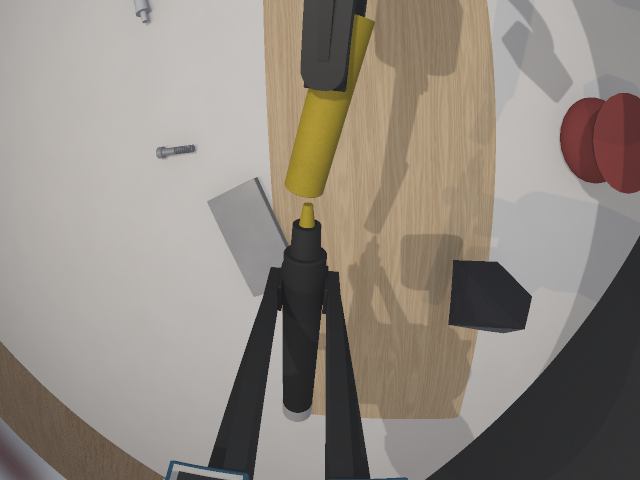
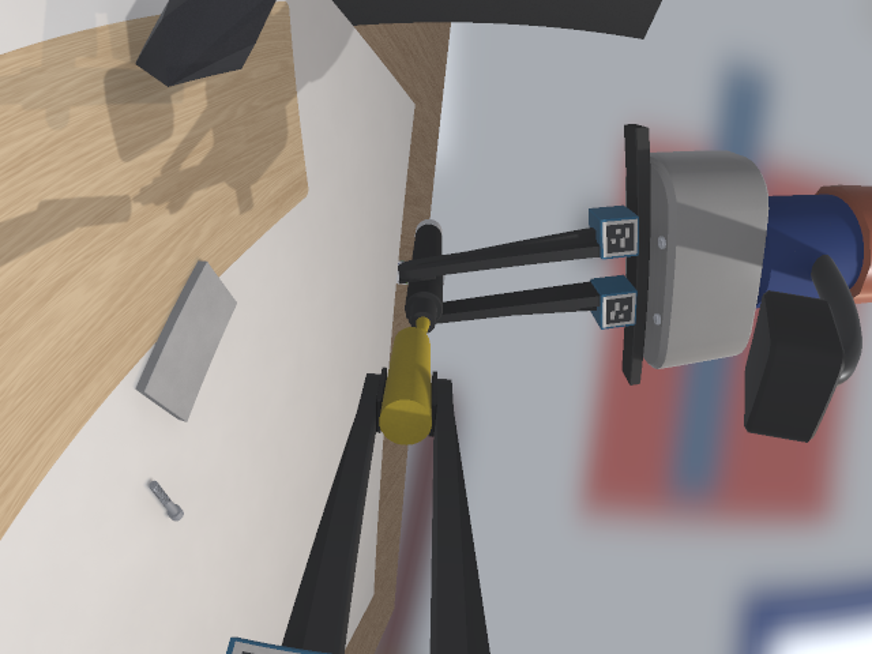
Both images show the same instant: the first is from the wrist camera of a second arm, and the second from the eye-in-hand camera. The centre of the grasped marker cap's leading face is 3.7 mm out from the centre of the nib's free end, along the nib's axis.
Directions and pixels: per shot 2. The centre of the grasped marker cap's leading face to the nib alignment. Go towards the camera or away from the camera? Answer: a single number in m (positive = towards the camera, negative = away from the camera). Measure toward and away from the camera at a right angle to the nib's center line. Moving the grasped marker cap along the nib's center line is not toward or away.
0.0028
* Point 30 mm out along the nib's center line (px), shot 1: (314, 110)
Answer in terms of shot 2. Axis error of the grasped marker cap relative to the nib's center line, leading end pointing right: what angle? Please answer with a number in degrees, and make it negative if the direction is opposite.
0
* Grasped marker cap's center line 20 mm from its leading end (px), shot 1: (319, 130)
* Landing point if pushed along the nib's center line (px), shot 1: (303, 199)
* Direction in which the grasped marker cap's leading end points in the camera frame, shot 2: [-0.02, -0.31, 0.95]
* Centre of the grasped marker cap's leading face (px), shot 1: (303, 188)
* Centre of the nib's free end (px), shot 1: (308, 204)
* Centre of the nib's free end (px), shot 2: (422, 332)
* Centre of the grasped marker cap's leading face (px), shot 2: (411, 343)
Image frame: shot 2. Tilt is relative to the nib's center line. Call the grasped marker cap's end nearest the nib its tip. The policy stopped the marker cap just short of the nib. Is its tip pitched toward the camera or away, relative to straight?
Its tip is pitched away from the camera.
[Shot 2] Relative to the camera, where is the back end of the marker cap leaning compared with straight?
Toward the camera
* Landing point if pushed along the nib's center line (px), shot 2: (412, 338)
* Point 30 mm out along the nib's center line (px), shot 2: (419, 382)
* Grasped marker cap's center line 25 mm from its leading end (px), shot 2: (409, 372)
